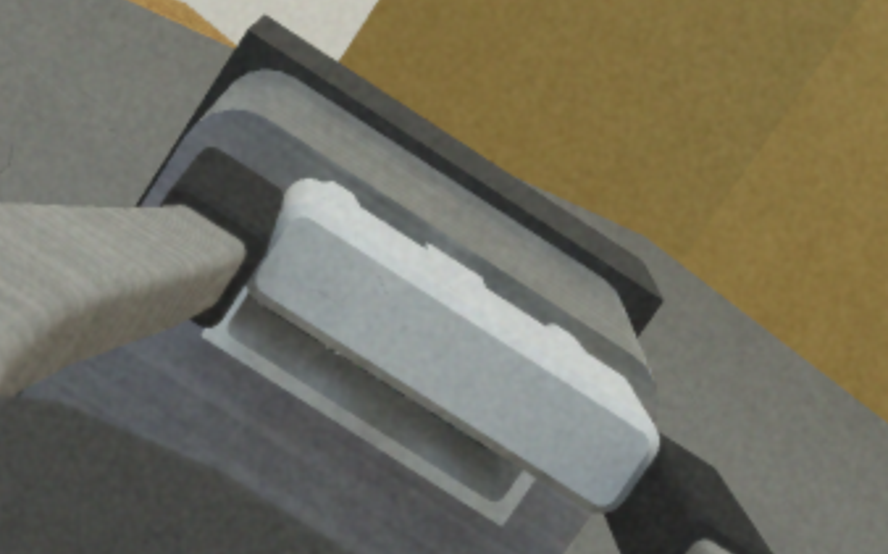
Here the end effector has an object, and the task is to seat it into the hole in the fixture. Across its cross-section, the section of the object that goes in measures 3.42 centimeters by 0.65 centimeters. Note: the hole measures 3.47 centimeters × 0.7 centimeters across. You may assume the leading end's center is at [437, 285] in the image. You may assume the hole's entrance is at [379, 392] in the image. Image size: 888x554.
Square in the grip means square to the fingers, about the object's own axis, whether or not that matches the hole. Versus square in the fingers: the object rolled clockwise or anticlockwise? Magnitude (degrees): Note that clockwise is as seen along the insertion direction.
0°
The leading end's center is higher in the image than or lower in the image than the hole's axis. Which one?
higher
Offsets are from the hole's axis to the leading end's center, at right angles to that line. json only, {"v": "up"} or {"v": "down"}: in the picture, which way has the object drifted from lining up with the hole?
{"v": "up"}
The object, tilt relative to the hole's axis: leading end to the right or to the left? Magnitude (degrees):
left, 2°
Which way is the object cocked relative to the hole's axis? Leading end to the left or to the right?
left
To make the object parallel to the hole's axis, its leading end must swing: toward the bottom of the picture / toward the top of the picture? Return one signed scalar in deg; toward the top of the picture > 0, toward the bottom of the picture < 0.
3
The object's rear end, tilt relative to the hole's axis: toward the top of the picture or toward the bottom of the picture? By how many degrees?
up, 3°
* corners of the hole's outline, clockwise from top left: [258, 277], [534, 453], [497, 506], [222, 331]
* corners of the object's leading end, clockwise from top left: [329, 178], [577, 338], [542, 389], [295, 231]
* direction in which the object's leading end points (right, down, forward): [0.00, -0.16, 0.99]
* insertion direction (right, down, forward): [0.03, -0.21, 0.98]
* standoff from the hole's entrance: 0.4 mm
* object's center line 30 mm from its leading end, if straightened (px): [437, 357]
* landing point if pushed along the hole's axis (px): [437, 284]
